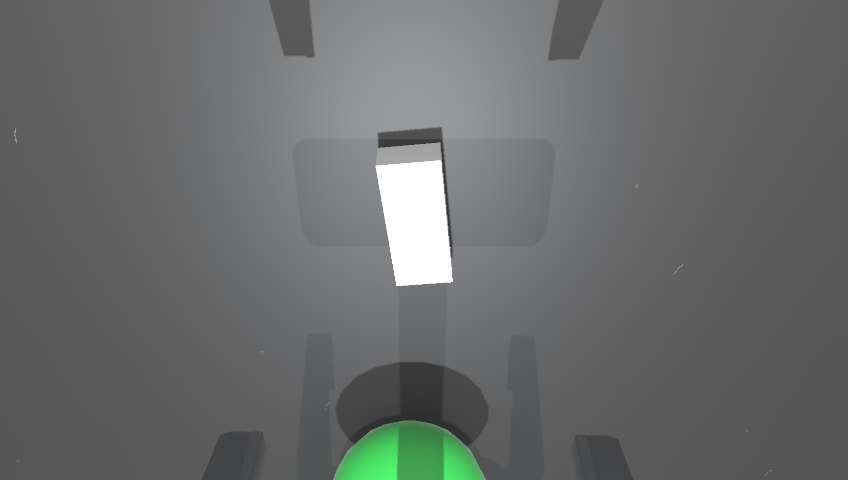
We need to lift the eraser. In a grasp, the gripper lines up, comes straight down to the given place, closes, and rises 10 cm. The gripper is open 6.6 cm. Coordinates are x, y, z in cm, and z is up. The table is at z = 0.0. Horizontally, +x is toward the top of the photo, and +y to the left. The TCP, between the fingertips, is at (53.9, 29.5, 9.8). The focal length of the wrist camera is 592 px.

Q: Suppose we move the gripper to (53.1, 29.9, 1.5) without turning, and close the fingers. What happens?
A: The fingers miss it, and close on air.

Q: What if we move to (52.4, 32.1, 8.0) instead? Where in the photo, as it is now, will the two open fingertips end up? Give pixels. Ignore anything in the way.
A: (189, 409) and (446, 412)

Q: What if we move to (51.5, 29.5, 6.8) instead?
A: (303, 394) and (537, 397)

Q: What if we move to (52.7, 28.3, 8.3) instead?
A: (333, 412) and (597, 415)
